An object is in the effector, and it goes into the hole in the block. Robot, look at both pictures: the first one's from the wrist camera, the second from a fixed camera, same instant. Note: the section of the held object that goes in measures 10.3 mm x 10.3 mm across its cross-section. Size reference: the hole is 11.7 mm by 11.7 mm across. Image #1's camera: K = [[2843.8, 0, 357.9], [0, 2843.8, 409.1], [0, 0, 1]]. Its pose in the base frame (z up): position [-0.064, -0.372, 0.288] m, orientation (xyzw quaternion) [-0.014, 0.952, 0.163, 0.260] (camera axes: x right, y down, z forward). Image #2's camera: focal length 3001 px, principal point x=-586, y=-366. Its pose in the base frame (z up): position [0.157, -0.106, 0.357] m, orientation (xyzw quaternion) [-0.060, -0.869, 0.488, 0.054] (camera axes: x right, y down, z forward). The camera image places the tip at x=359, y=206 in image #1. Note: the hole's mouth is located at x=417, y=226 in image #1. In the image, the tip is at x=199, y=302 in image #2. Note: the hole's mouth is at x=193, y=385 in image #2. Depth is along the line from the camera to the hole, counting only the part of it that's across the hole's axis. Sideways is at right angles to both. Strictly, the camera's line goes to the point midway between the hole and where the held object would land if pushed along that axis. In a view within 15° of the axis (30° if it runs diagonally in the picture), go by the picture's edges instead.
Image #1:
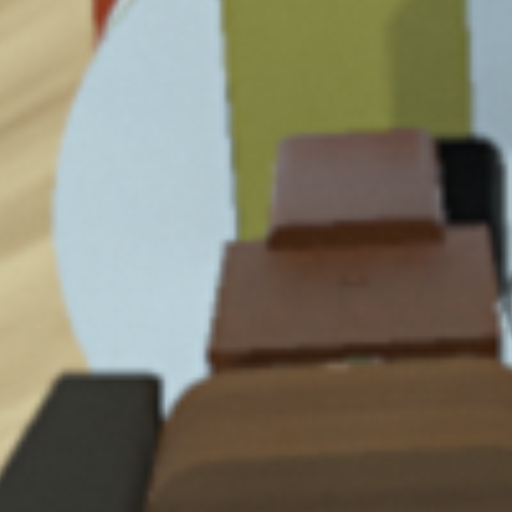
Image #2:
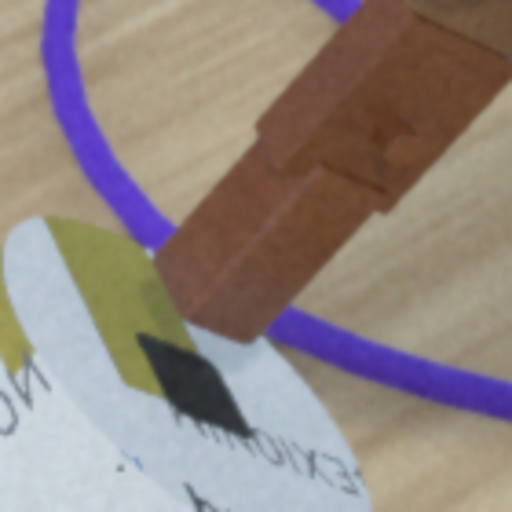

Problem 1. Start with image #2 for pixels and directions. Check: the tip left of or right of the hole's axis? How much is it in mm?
5.2 mm left
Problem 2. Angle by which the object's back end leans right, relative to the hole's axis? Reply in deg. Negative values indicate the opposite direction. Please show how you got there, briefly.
Tip at x=199, y=302
30 mm back along its center line: x=380, y=103
If it were straight, that would be at x=380, y=103
The difference has a component of 0.1 px left
At about 10.28 px/mm, that's 0.1 / 10.28 = 0.0 mm
Its back end leans asin(0.0 / 30) = 0° that way
Final answer: 0
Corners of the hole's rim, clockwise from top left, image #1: x=326, y=147, x=499, y=137, x=506, y=303, x=337, y=312
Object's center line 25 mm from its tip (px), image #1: x=358, y=315
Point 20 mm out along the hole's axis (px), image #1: x=423, y=309
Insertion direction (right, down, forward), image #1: [0.00, -0.32, 0.95]
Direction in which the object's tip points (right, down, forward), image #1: [0.00, -0.32, 0.95]
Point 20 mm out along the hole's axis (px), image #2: x=312, y=256
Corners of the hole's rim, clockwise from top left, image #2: x=133, y=330, x=213, y=361, x=255, y=440, x=173, y=409
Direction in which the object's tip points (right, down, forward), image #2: [-0.52, 0.77, 0.37]
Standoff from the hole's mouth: 7.6 mm
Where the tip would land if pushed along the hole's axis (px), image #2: x=155, y=350
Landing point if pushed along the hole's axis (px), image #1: x=359, y=178
